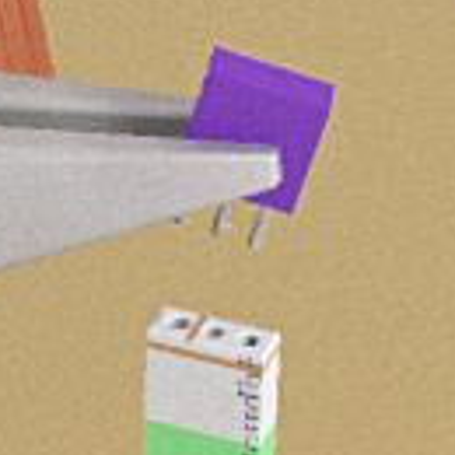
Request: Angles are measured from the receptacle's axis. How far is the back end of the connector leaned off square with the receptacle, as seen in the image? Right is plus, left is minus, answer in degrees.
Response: 13.9°

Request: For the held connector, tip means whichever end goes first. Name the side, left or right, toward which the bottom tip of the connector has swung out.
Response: left

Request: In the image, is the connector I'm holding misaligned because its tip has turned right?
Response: No

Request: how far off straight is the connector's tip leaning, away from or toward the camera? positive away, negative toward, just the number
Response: +6.0°

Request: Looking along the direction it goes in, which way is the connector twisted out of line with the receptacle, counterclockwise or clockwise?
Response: It's twisted 13.9° counterclockwise out of line.

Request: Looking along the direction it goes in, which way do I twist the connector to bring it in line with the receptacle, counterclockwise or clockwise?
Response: Twist it 13.9° clockwise.
